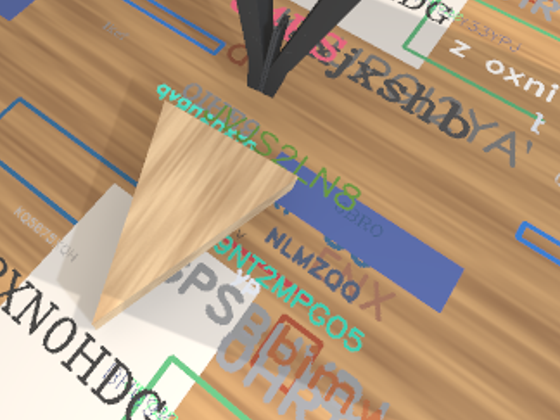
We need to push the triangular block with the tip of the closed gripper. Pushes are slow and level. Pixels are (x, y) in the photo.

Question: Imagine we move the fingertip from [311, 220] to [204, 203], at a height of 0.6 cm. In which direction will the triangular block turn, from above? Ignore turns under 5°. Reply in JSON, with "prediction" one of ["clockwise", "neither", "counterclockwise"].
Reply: {"prediction": "counterclockwise"}
